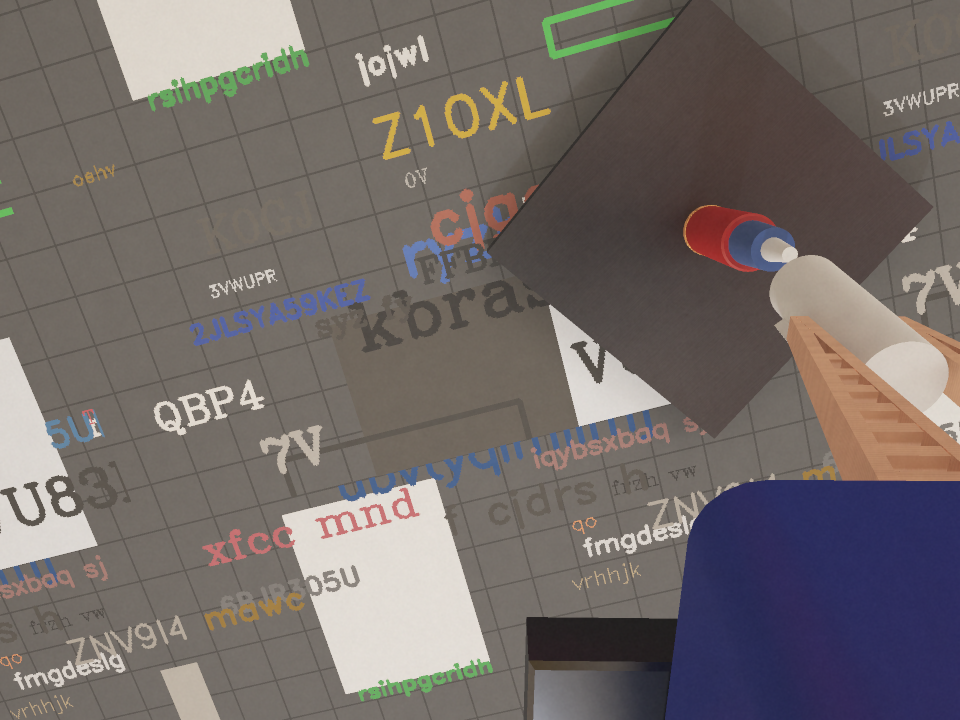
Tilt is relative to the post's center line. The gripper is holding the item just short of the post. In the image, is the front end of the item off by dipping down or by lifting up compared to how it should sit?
up

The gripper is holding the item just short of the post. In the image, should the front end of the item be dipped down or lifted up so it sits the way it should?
down

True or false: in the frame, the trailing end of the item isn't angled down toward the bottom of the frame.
False

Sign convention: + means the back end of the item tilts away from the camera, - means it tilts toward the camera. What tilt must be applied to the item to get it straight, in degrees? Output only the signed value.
-4

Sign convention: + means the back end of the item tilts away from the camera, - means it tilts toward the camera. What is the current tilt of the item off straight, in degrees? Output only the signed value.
+4

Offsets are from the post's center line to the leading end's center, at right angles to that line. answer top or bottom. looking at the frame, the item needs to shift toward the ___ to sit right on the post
top

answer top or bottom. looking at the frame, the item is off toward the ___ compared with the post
bottom

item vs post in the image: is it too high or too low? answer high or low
low
